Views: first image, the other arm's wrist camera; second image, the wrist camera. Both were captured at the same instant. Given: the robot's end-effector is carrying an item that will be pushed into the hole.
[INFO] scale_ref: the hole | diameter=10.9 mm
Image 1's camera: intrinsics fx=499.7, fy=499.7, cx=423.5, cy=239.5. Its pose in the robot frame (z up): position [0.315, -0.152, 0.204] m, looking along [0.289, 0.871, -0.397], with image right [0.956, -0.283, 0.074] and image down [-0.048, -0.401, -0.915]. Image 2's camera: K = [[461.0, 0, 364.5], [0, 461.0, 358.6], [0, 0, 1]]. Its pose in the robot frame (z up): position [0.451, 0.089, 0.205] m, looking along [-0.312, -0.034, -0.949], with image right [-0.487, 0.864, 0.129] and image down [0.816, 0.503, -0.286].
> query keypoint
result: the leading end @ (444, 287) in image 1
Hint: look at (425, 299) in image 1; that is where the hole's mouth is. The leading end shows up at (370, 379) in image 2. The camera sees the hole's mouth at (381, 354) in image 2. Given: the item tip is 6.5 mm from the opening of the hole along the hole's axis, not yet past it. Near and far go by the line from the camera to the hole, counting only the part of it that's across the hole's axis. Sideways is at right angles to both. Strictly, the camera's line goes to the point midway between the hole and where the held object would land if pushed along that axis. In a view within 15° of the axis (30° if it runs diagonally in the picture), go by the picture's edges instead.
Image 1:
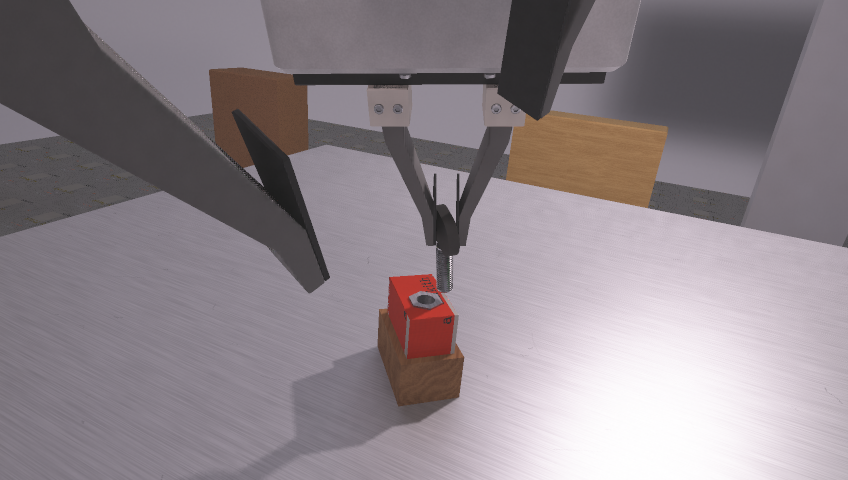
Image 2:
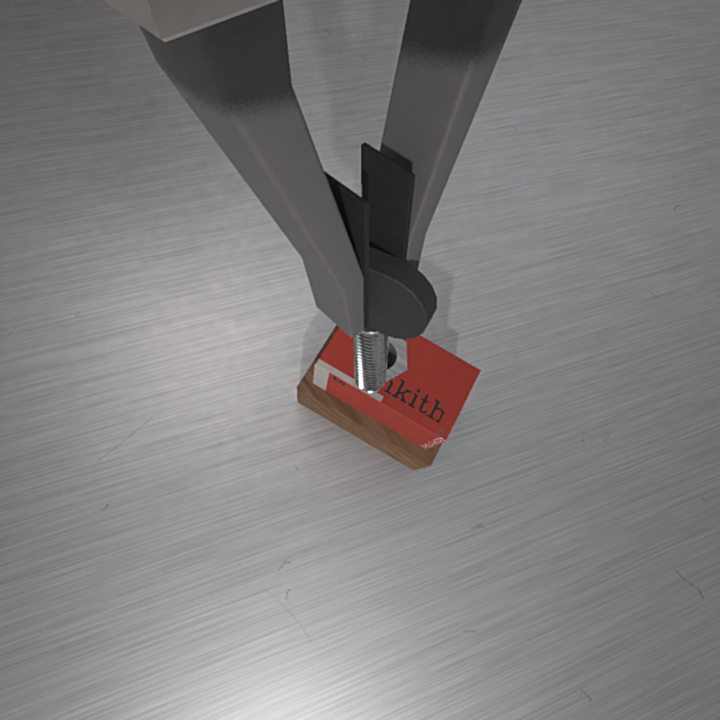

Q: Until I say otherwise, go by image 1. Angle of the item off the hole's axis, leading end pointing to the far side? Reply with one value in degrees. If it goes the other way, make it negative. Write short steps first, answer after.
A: If it were straight, the item would be seen about 61° from end-on
It's seen about 45° from end-on
Its back end leans 61 - 45 = 16° to the near side, so its leading end points to the far side
Answer: 16

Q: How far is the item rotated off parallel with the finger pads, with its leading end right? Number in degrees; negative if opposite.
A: 0

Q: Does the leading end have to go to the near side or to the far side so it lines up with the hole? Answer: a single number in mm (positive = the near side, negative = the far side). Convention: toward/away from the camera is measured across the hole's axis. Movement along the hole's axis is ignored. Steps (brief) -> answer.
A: Image 1: leading end at (444, 287), hole at (425, 299)
Image 2: leading end at (370, 379), hole at (381, 354)
Let g be the gap along the axis, d the offset away from image 1's camera, and s the offset to the right in image 1
s ≈ 10.4 mm
In image 1 it looks 8.0 mm out along the axis: 0.86 g + 0.5 d - 0.01 s = 8.0
In image 2 it looks 0.8 mm across the axis (right is positive): 0.93 d - 0.37 s = 0.8
Solving: g = 6.5 mm, d = 5.0 mm
Answer: 5.0

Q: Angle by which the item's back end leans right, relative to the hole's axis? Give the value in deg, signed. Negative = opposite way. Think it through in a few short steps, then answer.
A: Leading end at (444, 287)
50 mm back along its center line: (445, 219)
If it were straight, that would be at (453, 207)
The difference has a component of 7.0 px left
At about 1.87 px/mm, that's 7.0 / 1.87 = 3.7 mm
Its back end leans asin(3.7 / 50) = 4° that way, so its leading end points right
Answer: -4
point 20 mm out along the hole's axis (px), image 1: (428, 268)
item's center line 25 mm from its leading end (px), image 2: (371, 334)
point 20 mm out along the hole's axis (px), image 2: (392, 335)
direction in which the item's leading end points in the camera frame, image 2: [0.00, 0.53, 0.85]
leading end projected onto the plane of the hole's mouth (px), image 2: (367, 384)
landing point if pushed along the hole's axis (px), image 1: (443, 297)

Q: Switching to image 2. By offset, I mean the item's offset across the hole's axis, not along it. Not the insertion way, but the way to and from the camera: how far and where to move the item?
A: 11.5 mm farther from the camera

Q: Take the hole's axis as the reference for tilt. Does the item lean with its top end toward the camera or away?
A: away

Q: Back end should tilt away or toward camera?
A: toward
